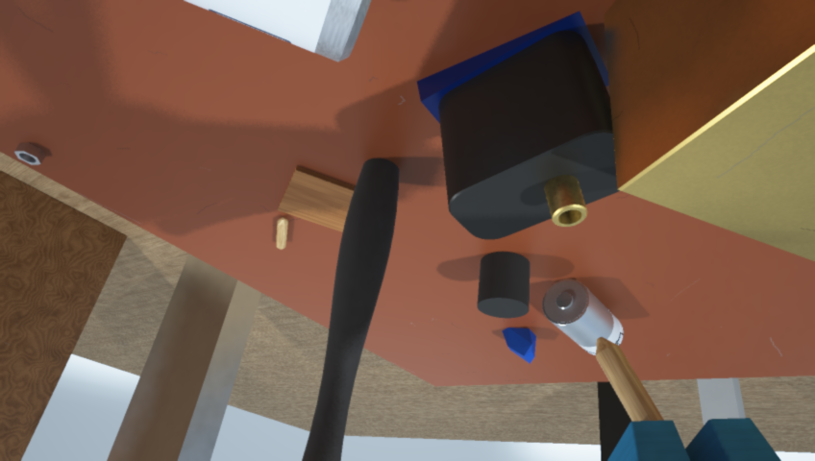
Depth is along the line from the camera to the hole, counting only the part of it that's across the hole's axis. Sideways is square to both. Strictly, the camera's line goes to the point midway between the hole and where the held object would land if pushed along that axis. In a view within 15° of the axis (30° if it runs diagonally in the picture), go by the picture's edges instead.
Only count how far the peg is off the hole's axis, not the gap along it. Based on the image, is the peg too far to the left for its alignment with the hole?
Yes

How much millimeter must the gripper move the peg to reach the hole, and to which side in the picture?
0.9 mm to the right

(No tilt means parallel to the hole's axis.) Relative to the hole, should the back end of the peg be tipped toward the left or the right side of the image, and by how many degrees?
Toward the left side, 15 degrees

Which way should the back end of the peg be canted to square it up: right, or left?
It should be canted left.

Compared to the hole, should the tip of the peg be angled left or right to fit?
Right.

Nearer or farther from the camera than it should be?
farther

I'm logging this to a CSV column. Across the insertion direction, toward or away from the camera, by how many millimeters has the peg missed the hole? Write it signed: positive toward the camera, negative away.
-2.1

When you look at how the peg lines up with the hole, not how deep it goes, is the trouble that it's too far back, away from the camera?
Yes
